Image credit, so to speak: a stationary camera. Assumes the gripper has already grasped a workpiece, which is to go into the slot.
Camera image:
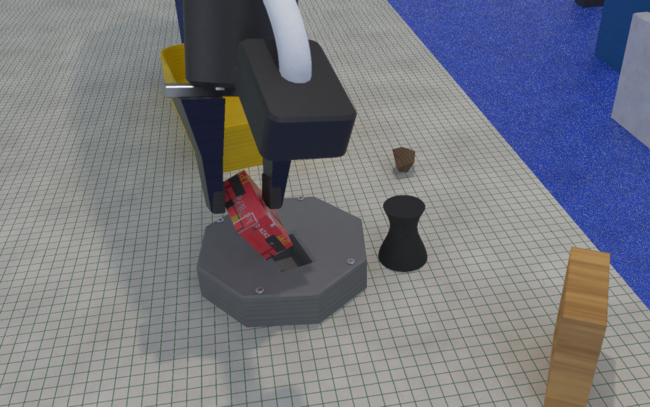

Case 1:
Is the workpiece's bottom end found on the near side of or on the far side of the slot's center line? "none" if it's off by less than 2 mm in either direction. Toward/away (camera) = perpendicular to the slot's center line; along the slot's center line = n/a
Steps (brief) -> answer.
Bottom at [269, 231], slot at [287, 249]
Gap along the axis ≈ 21.1 mm
Pushed straight in, it lands at [272, 257]
Its miss has a component of 6.2 px to the near side
Scale that way ≈ 0.9 px/mm
Offset = 6.2 / 0.9 = 6.9 mm
Answer: Near side
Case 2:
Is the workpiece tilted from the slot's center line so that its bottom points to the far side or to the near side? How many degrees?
31° to the far side
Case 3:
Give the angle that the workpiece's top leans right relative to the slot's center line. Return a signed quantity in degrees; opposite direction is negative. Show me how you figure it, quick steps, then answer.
Bottom at [269, 231]
50 mm back along its center line: [242, 201]
If it were straight, that would be at [262, 164]
The difference has a component of 23.4 px left
At about 1.69 px/mm, that's 23.4 / 1.69 = 13.8 mm
Its top leans asin(13.8 / 50) = 16° that way, so its bottom points right
Answer: -16
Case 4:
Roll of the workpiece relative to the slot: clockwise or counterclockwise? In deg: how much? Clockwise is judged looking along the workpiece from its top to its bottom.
3° clockwise
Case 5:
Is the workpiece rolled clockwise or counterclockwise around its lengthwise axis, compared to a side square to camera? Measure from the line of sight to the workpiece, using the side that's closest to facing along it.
Clockwise
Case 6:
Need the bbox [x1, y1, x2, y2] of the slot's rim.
[262, 231, 313, 270]
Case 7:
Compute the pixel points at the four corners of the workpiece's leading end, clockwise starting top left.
[249, 219], [271, 206], [291, 245], [268, 258]
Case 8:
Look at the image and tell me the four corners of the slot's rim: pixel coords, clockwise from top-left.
[262, 240], [292, 231], [313, 260], [281, 270]
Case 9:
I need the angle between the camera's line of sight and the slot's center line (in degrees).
53
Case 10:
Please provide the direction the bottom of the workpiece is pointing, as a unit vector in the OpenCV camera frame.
[0.25, 0.39, 0.89]
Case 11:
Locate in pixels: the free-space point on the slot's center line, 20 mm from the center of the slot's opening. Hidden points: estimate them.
[284, 225]
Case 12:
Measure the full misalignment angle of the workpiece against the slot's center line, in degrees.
35
